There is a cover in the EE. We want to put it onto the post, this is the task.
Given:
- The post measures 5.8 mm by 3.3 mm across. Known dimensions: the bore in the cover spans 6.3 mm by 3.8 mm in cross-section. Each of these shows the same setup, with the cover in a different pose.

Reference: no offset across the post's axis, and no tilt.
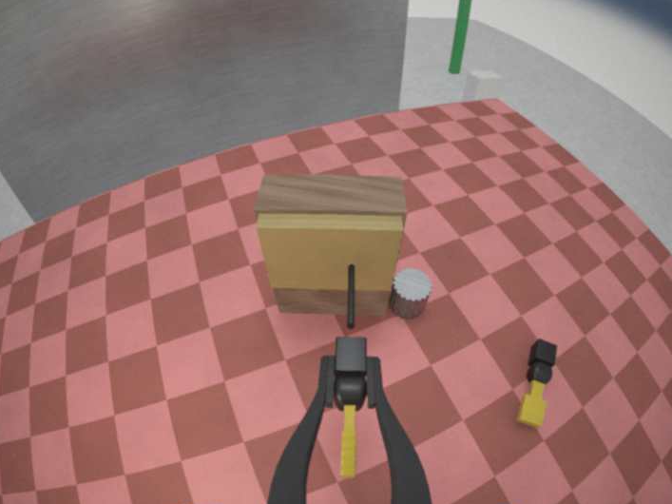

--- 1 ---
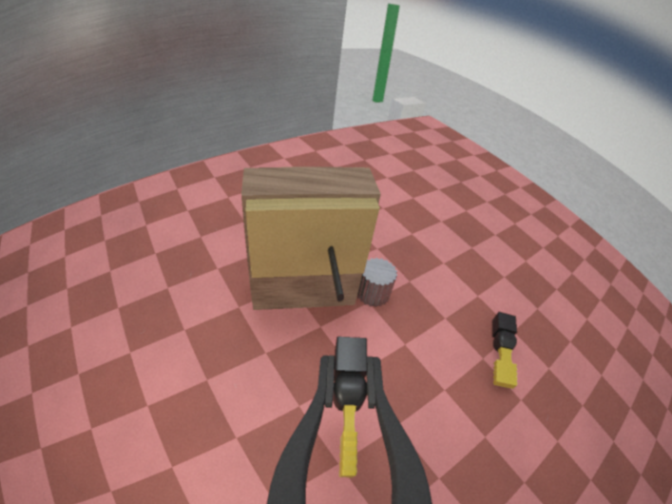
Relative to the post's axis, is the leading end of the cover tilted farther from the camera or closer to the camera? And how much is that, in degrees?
4 degrees closer

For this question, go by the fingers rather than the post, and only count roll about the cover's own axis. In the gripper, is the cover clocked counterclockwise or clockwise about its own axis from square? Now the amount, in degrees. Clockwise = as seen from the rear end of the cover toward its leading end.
4 degrees clockwise

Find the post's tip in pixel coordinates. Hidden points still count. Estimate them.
[340, 298]

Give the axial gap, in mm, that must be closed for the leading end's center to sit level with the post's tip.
24.1 mm

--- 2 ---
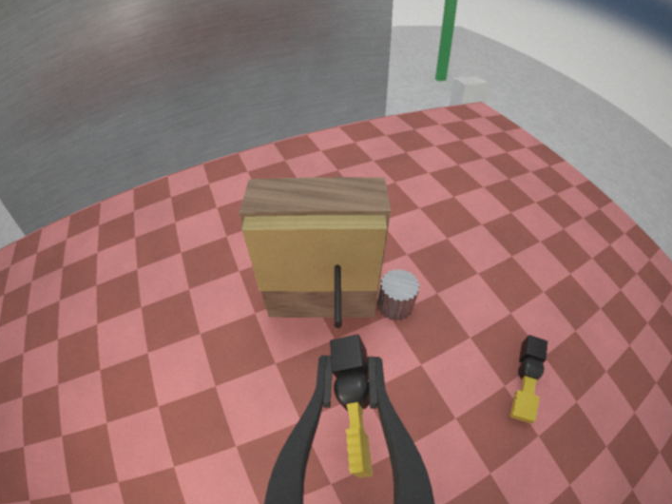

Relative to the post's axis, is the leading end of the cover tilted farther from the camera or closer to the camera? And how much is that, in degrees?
3 degrees farther

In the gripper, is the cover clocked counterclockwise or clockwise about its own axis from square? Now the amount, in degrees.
17 degrees counterclockwise

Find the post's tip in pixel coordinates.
[338, 325]

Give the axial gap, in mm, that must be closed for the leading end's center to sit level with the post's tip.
9.3 mm

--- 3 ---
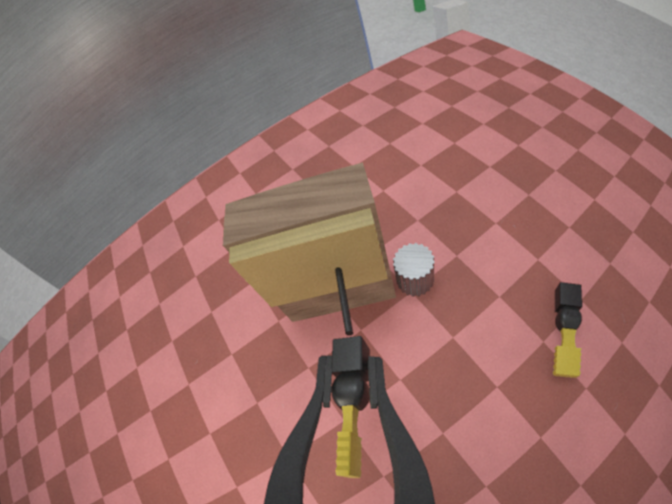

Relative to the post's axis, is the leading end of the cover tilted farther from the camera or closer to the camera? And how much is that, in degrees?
6 degrees farther

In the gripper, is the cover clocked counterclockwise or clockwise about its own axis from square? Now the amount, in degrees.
19 degrees counterclockwise

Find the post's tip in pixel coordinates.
[349, 333]

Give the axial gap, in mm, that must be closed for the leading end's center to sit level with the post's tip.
4.4 mm

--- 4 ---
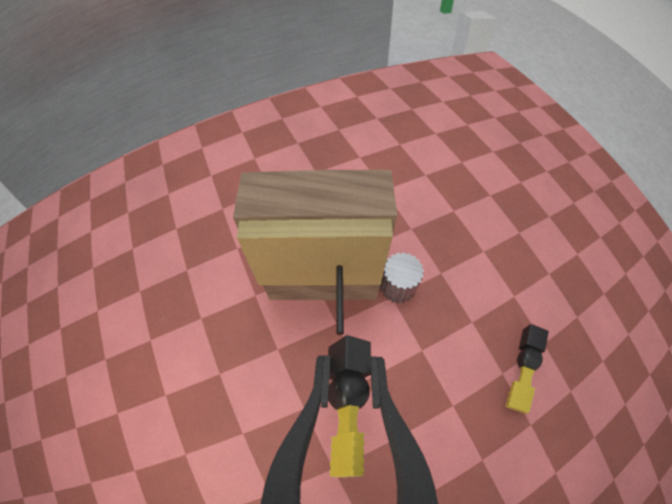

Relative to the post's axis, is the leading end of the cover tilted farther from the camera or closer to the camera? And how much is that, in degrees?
10 degrees farther

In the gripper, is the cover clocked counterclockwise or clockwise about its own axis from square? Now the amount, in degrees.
31 degrees clockwise

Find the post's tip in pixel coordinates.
[340, 333]

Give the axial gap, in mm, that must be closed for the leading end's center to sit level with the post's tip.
5.1 mm

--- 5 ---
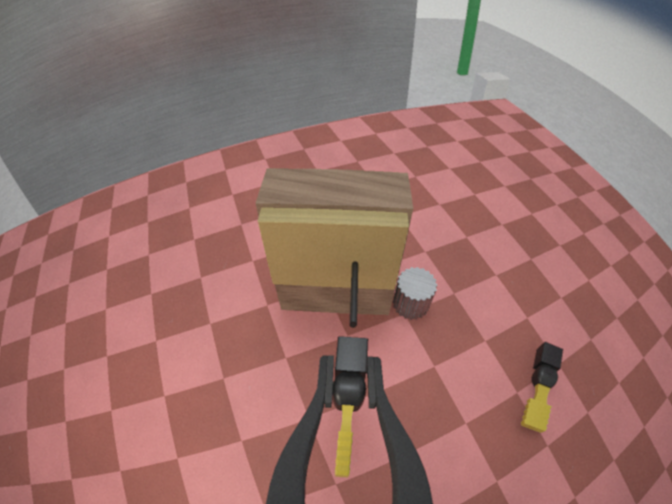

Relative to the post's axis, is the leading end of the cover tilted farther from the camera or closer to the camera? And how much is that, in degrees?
0 degrees

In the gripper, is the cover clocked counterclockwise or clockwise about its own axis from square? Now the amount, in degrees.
0 degrees

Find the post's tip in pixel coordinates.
[353, 324]

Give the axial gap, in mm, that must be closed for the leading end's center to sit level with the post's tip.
7.0 mm
